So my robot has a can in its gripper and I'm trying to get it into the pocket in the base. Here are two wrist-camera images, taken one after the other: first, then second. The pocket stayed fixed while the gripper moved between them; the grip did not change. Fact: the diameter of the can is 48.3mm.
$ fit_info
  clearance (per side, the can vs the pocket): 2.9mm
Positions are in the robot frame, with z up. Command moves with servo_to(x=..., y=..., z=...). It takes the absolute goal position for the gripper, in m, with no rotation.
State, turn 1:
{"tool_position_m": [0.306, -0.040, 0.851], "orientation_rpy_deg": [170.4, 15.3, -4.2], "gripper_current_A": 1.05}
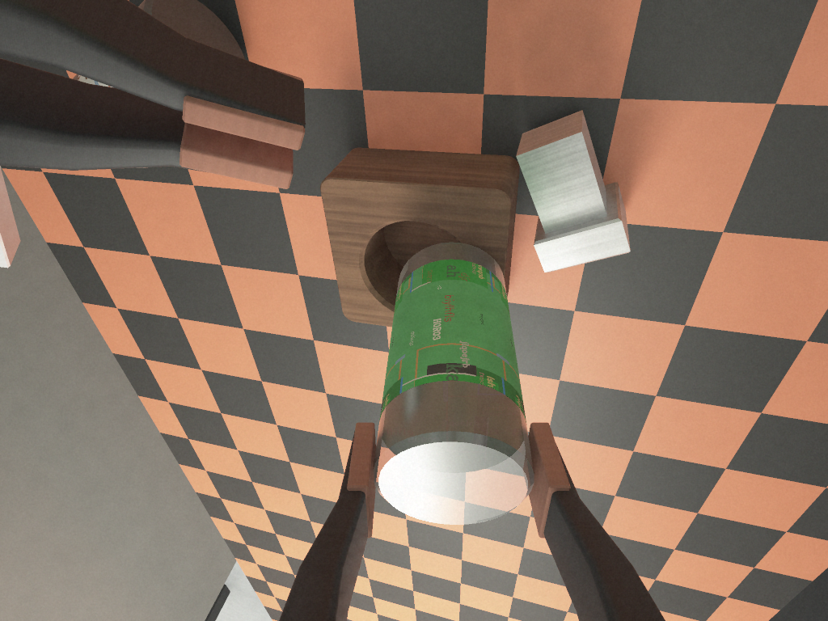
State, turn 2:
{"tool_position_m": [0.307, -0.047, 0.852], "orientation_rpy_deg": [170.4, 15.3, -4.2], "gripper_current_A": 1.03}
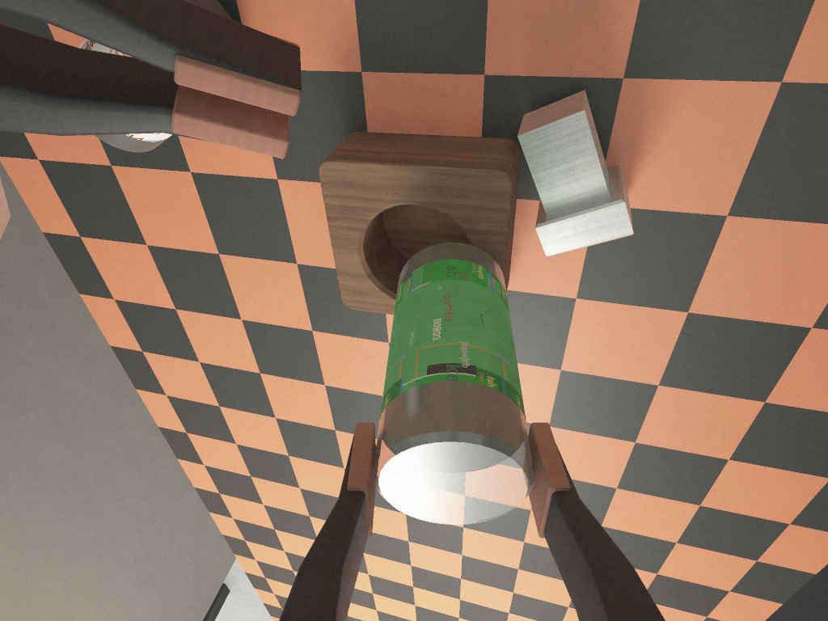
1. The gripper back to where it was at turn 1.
servo_to(x=0.306, y=-0.040, z=0.851)
